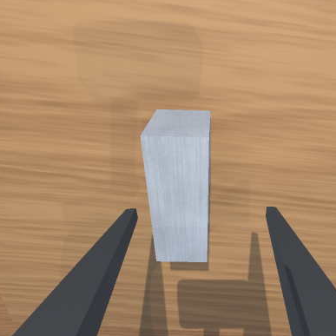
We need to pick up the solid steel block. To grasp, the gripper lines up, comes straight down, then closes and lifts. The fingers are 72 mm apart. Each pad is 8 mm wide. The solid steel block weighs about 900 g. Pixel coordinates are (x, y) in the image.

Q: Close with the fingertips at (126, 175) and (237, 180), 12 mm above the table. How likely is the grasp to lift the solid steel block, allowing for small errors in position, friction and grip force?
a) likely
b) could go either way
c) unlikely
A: a
